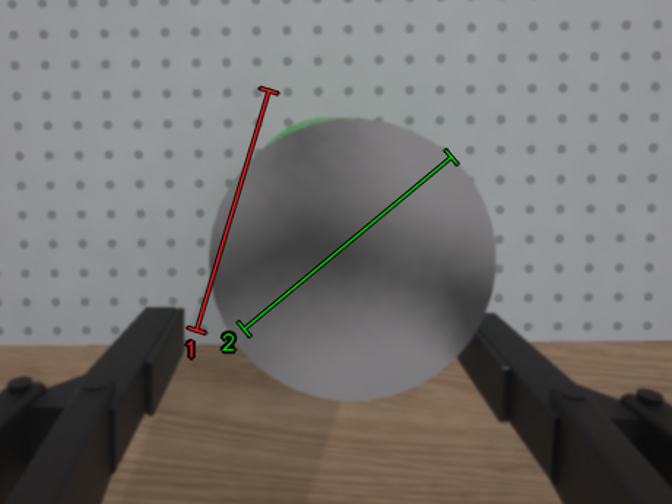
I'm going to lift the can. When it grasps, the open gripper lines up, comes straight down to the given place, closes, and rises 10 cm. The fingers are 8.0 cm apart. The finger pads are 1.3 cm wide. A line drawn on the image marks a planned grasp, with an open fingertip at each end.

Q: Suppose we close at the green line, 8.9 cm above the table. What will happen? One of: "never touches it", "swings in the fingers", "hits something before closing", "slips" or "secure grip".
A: secure grip
